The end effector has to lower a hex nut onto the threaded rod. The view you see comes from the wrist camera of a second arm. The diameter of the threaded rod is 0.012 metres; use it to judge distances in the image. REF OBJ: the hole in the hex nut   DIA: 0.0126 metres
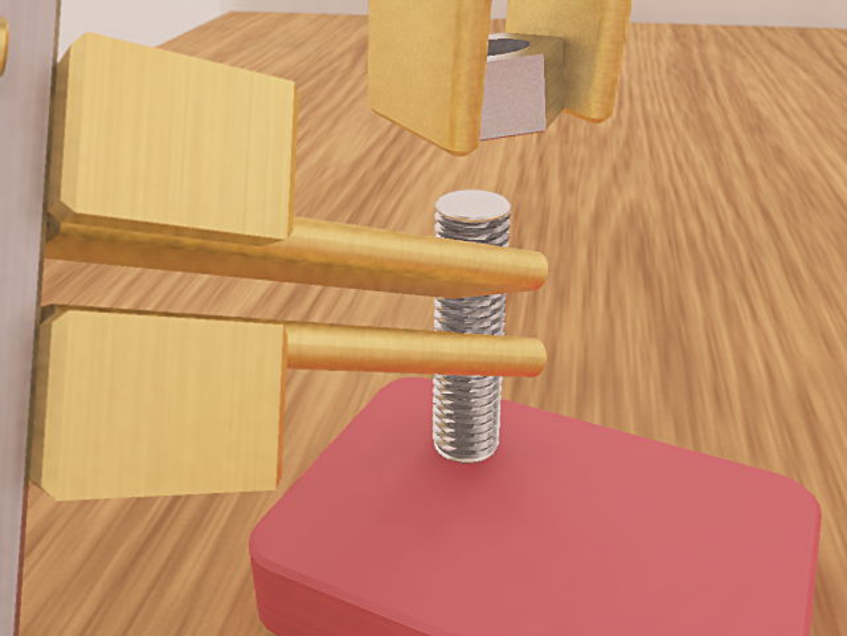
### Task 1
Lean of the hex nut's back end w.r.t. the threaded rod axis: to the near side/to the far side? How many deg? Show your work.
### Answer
If it were straight, the hex nut would be seen about 73° from end-on
It's seen about 75° from end-on
Its back end leans 75 - 73 = 2° to the far side, so its leading end points to the near side
Final answer: Far side, 2°

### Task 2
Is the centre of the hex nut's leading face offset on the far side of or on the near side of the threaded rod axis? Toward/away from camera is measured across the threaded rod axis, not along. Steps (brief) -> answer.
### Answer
Leading end at [489, 121], threaded rod at [472, 203]
Gap along the axis ≈ 13.4 mm
Pushed straight on, it lands at [485, 208]
Its miss has a component of 5.1 px to the near side
Scale that way ≈ 2.51 px/mm
Offset = 5.1 / 2.51 = 2.0 mm
Final answer: Near side

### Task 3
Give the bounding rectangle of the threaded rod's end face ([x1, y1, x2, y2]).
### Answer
[435, 189, 510, 217]

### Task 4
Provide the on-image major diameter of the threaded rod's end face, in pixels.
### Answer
75 px

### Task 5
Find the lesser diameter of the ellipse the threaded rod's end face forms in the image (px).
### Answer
28 px

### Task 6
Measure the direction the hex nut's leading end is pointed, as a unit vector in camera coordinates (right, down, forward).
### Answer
[0.11, 0.88, 0.46]

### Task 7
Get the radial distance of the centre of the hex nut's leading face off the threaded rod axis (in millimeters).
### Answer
2.8 mm
